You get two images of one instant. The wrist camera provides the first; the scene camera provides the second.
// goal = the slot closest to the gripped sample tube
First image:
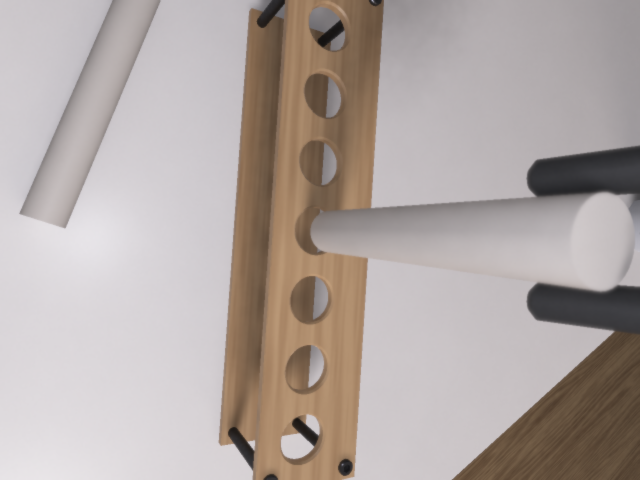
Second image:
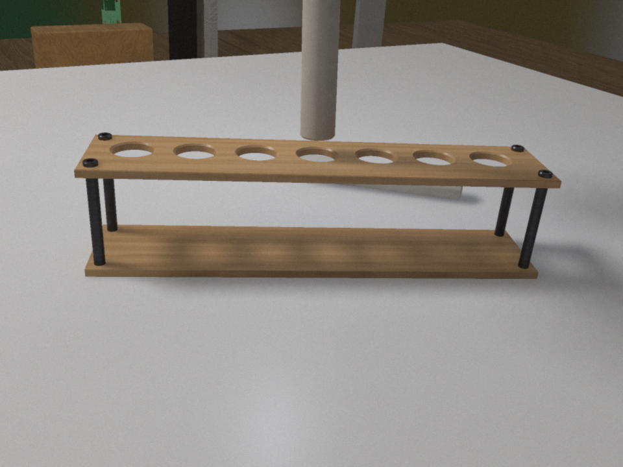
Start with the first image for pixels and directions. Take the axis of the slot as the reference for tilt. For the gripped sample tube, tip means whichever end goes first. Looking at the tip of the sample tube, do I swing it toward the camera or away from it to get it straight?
Toward

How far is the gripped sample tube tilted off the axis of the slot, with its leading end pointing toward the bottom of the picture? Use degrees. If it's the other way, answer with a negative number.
-1

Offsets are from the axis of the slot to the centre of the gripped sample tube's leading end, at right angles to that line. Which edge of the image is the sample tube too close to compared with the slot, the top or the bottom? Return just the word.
bottom

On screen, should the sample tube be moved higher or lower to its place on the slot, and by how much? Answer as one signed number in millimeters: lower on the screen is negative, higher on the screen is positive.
+0.6 mm

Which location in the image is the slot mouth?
(317, 230)

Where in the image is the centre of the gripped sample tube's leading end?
(328, 231)

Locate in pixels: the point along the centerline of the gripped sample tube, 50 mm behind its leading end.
(405, 234)

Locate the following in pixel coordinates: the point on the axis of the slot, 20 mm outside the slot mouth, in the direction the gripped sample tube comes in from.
(343, 229)

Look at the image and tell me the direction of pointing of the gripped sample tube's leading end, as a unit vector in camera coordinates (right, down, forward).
[-0.40, -0.03, 0.91]

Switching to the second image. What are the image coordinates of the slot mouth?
(317, 154)

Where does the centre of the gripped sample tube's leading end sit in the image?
(317, 136)

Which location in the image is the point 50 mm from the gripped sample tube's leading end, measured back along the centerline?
(320, 20)

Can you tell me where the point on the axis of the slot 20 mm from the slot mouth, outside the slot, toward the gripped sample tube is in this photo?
(320, 111)

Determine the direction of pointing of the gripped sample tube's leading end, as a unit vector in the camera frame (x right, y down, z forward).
[-0.03, 0.92, 0.39]

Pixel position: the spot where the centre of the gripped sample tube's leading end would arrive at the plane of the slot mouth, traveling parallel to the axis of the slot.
(316, 154)

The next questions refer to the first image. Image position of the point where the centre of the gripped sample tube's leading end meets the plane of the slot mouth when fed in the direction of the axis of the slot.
(318, 231)
